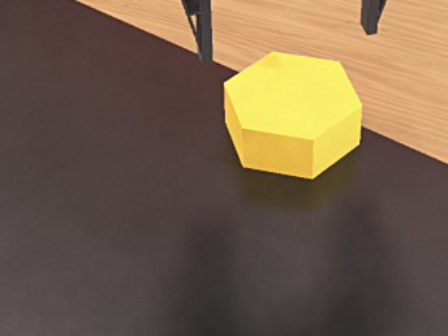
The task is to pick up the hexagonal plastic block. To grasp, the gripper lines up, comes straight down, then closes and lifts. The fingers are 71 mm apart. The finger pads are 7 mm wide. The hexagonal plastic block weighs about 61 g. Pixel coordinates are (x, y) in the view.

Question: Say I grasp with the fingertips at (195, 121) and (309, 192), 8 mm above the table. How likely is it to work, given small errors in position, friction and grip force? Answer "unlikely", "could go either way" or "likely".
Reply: unlikely
